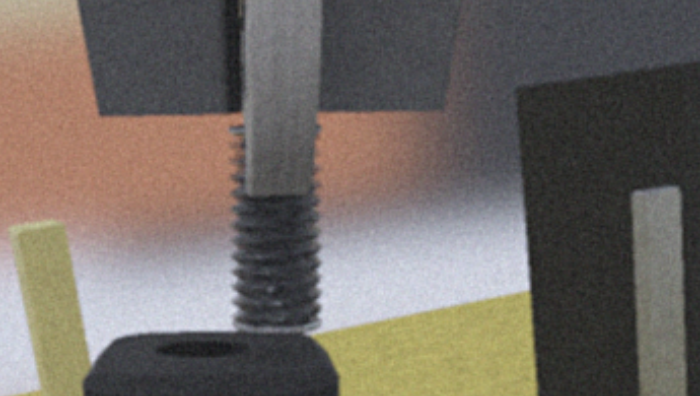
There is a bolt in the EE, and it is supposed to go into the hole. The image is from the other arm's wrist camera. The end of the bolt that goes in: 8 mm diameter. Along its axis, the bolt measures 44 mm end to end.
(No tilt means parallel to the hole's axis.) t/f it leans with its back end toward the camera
true

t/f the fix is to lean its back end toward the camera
false

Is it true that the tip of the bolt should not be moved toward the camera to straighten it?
No

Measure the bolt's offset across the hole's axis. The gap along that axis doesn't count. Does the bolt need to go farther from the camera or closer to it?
Farther from the camera, by 3 mm.

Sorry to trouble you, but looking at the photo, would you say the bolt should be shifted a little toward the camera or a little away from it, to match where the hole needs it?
away

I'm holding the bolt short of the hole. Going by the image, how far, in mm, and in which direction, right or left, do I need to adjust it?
7 mm, left
